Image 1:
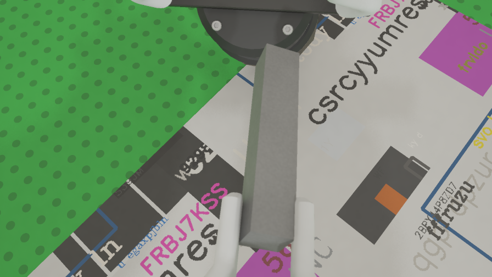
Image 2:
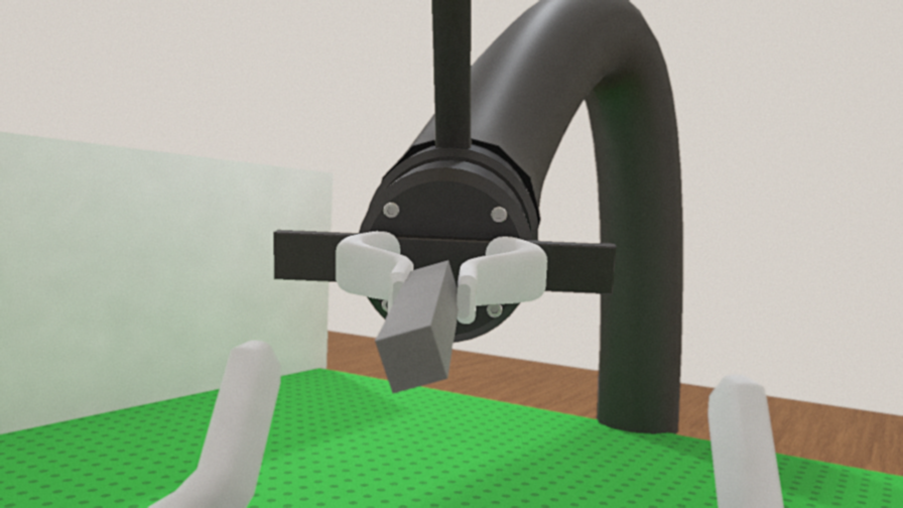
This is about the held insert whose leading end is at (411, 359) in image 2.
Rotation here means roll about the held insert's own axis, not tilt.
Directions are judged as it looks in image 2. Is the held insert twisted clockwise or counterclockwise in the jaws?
Counterclockwise
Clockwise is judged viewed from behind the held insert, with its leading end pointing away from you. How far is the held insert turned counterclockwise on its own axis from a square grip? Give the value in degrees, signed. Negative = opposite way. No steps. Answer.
-19
